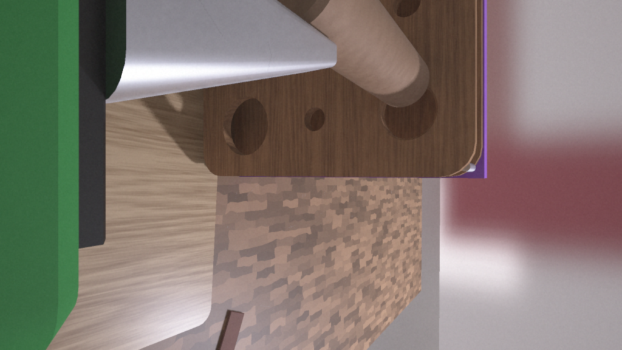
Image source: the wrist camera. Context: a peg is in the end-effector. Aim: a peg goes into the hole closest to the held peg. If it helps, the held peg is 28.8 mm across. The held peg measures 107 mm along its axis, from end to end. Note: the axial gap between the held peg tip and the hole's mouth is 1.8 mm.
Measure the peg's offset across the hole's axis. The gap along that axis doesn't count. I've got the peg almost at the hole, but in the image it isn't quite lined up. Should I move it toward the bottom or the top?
bottom
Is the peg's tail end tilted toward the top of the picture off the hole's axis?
yes
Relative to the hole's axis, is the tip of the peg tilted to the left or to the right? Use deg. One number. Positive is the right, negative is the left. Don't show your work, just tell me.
0
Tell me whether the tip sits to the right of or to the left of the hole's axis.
left
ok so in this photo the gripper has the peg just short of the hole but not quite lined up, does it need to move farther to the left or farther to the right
farther to the right
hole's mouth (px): (406, 110)
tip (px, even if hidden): (403, 81)
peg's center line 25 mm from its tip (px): (387, 67)
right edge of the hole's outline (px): (435, 107)
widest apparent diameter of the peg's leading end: 49 px
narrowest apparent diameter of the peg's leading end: 42 px
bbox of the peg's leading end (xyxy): [381, 58, 426, 104]
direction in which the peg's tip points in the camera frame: [0.51, 0.03, 0.86]
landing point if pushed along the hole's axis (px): (403, 82)
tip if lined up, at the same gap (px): (405, 109)
